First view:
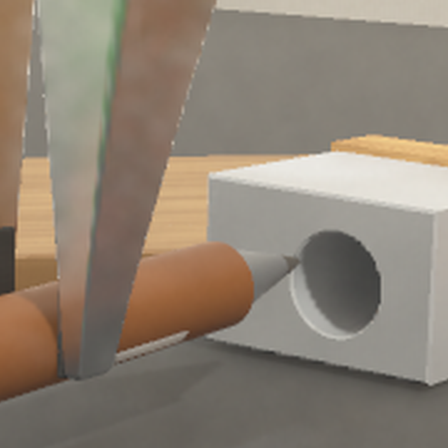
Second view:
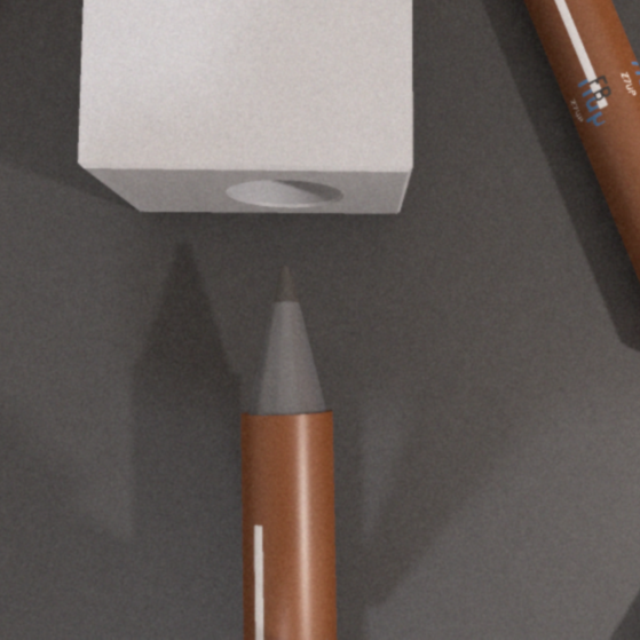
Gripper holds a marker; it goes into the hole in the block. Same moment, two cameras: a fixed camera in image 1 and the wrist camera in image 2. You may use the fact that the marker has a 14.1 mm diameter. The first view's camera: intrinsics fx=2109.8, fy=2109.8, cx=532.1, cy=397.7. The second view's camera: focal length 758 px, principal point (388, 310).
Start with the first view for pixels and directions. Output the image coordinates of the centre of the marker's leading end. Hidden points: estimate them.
(296, 261)
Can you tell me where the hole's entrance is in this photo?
(335, 284)
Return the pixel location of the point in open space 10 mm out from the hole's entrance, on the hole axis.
(302, 293)
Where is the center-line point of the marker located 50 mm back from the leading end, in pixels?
(109, 316)
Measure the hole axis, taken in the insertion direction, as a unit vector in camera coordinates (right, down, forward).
[0.48, -0.20, 0.86]
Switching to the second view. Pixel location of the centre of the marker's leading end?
(285, 267)
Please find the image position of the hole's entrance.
(285, 194)
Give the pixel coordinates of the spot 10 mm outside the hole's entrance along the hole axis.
(285, 254)
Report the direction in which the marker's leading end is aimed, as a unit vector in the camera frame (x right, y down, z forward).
[-0.02, -1.00, 0.06]
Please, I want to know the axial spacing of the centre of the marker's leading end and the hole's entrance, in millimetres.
13.0 mm
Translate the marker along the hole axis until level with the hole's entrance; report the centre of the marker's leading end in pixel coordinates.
(285, 185)
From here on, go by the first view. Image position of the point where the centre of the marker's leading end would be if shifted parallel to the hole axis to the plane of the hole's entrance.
(339, 250)
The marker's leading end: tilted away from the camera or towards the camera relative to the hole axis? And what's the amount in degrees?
Away, 1°
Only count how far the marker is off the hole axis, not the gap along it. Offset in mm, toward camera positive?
2.7 mm
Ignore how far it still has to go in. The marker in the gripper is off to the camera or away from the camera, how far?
To the camera, 2.7 mm.
